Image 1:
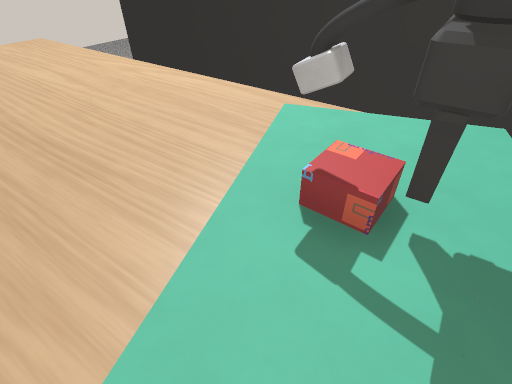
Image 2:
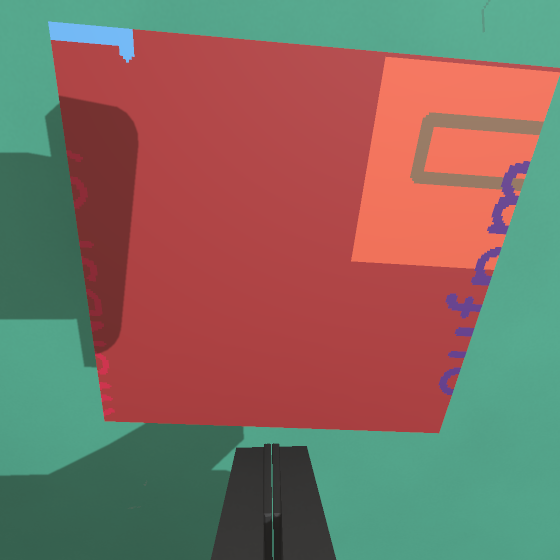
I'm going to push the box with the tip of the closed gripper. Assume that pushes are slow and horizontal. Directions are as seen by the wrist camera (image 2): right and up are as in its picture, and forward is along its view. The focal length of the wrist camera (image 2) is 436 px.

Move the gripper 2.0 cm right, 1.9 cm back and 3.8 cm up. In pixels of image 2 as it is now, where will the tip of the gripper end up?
(372, 314)

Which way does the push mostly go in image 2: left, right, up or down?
up

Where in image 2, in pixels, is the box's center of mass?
(286, 233)

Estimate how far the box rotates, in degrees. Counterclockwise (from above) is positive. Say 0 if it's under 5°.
20

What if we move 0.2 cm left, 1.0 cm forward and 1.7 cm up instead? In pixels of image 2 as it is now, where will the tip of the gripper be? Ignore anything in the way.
(266, 385)

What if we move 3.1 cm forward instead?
(275, 424)
